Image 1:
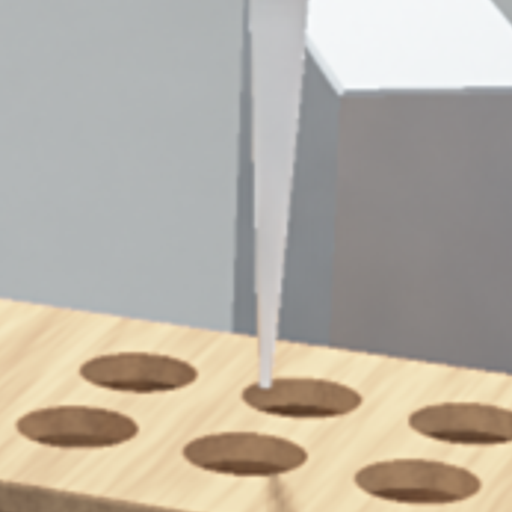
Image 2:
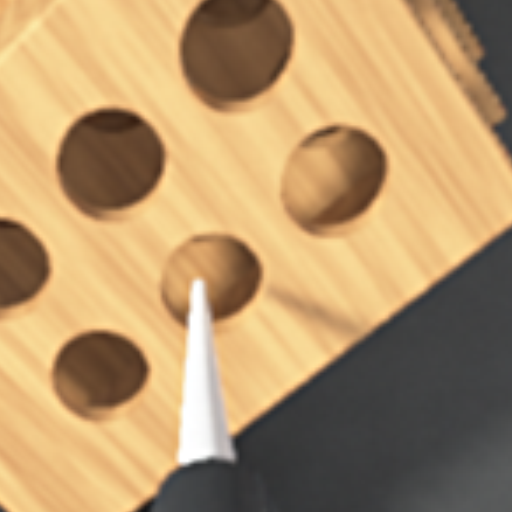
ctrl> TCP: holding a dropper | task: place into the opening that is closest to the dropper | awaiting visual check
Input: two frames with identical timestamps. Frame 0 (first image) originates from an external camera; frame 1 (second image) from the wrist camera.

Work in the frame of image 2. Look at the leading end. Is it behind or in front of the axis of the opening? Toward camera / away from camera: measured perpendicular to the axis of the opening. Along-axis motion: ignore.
In front

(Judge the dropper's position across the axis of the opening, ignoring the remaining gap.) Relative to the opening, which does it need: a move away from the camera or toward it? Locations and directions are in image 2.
away

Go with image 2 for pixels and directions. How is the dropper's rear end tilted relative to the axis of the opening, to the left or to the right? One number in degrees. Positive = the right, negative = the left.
-1
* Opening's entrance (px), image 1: [244, 453]
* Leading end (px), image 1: [264, 385]
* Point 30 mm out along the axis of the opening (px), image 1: [257, 118]
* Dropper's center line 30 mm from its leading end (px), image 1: [278, 47]
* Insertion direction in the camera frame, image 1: [-0.01, 0.96, 0.29]
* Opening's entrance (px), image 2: [212, 285]
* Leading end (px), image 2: [199, 285]
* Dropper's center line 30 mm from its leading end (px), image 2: [207, 458]
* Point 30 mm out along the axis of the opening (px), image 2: [226, 454]
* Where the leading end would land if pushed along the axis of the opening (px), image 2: [197, 258]
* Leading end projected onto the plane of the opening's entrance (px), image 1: [262, 443]
